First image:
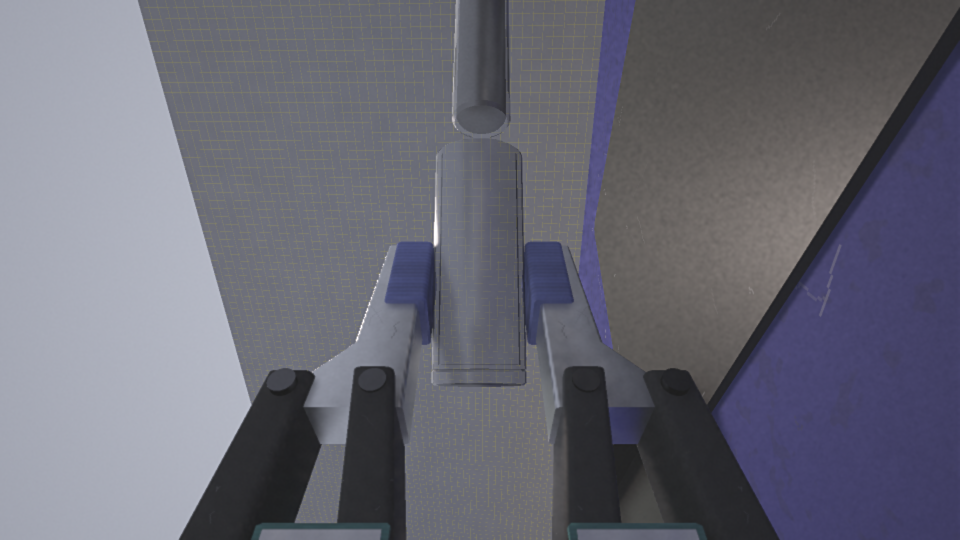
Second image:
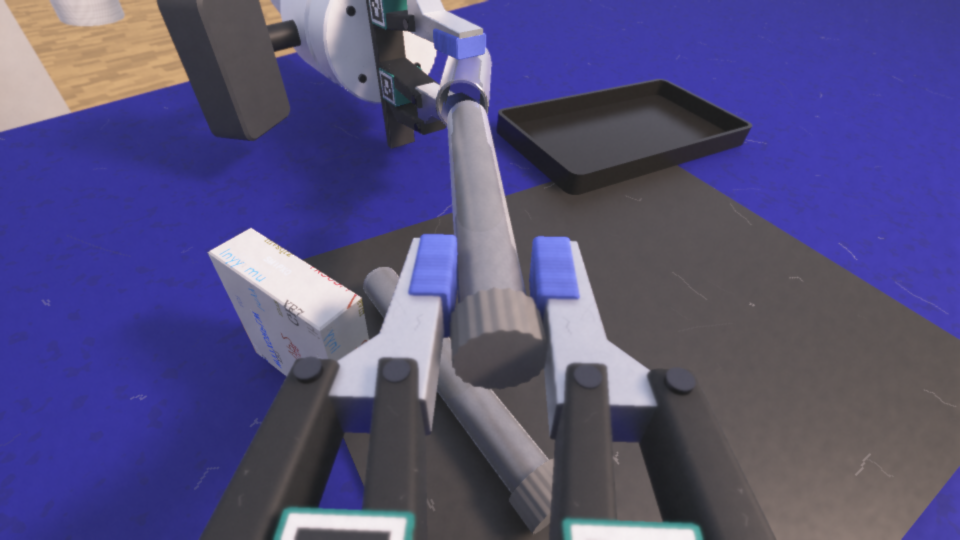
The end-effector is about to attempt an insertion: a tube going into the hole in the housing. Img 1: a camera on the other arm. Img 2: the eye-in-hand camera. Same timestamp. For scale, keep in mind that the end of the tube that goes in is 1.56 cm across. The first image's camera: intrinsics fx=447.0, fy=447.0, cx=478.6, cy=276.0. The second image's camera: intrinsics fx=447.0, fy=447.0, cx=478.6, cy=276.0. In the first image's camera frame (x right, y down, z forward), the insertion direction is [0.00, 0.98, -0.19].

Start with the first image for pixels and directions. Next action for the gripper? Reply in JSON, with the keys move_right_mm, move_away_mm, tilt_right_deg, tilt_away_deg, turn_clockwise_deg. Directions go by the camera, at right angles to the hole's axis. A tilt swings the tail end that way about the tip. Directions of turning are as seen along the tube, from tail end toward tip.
{"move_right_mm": -0.5, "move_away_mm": -2.9, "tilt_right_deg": -1, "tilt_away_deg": -7, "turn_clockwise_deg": 0}
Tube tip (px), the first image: (481, 122)
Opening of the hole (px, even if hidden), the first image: (479, 158)
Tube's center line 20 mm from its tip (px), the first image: (481, 62)
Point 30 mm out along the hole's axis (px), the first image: (479, 53)
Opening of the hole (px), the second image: (461, 106)
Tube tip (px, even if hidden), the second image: (467, 119)
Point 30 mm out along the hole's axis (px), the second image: (456, 139)
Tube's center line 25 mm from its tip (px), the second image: (471, 149)
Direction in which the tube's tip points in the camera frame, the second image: [-0.08, -0.68, 0.73]
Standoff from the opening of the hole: 11 mm
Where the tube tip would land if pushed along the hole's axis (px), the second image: (469, 108)
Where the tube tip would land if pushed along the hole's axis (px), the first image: (481, 163)
